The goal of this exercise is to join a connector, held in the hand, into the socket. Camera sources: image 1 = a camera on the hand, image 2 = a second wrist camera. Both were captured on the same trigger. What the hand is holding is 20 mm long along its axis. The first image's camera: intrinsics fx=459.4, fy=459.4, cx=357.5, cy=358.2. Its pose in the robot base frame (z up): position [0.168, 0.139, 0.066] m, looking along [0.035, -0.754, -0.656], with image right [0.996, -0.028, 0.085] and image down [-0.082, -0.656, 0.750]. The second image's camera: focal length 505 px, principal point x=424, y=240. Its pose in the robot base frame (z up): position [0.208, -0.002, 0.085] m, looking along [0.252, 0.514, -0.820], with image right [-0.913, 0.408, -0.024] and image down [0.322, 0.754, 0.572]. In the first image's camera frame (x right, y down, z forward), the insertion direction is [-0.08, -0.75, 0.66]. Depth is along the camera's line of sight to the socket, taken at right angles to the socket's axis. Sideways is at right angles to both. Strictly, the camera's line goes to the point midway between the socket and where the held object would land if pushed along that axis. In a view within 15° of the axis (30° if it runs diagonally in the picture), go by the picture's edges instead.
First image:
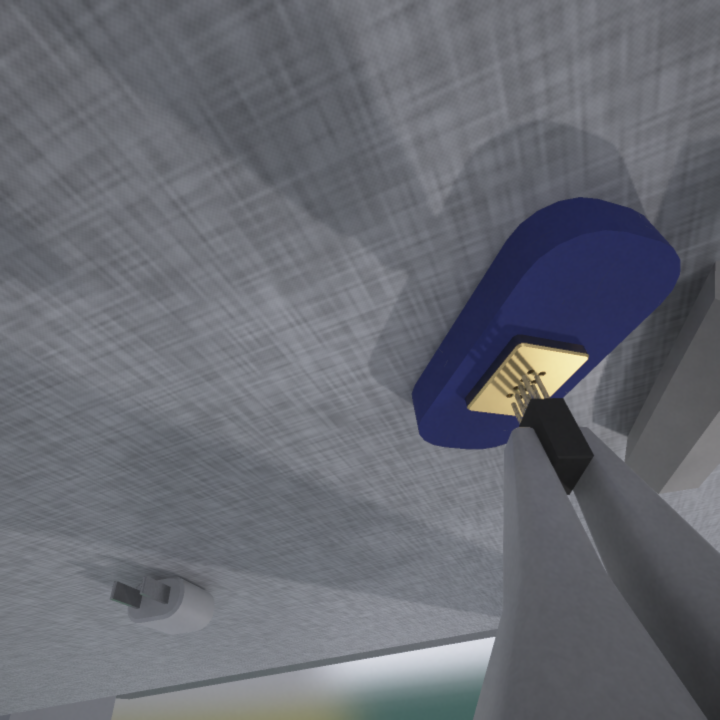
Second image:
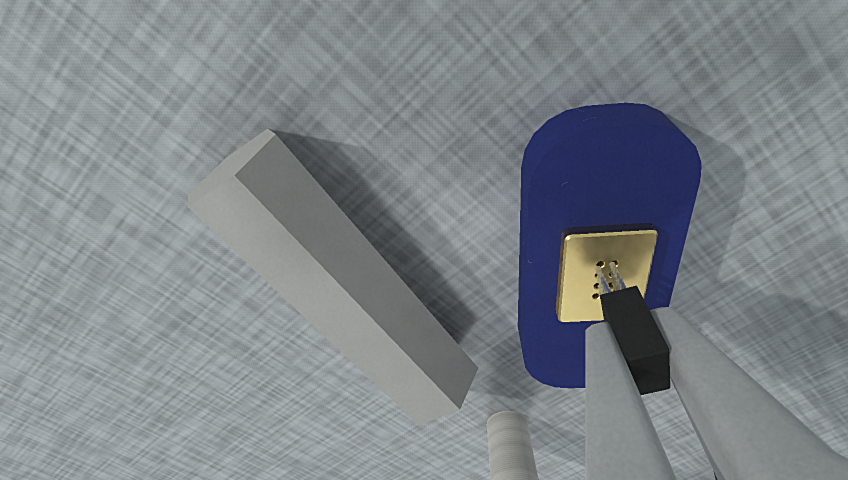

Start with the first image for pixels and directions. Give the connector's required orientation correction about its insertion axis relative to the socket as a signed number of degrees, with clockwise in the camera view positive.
14°

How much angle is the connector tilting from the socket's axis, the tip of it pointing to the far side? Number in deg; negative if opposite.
8

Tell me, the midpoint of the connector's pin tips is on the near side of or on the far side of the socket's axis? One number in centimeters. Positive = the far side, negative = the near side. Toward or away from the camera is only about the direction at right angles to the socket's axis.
0.1

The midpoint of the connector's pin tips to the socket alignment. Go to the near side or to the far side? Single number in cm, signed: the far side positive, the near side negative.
-0.1

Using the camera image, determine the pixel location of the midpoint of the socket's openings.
x=525, y=385

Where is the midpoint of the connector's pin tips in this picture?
x=524, y=390

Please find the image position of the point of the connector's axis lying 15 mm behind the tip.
x=552, y=451

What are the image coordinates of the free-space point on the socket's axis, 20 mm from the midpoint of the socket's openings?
x=563, y=477

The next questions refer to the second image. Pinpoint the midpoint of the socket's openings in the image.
x=605, y=280

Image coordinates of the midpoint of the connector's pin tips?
x=606, y=279

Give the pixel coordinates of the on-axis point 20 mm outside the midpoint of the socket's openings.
x=640, y=363

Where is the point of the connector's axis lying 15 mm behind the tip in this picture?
x=637, y=346

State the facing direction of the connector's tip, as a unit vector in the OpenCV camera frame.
[-0.05, -0.66, 0.75]

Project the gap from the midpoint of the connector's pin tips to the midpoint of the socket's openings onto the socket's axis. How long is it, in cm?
0.1 cm

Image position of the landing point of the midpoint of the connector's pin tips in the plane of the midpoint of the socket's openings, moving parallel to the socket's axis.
x=605, y=277

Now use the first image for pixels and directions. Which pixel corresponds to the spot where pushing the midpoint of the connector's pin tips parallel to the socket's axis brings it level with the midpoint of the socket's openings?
x=523, y=387

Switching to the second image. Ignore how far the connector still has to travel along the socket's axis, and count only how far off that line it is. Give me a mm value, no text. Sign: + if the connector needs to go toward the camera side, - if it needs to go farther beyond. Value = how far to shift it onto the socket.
-1

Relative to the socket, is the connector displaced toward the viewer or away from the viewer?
Toward the viewer
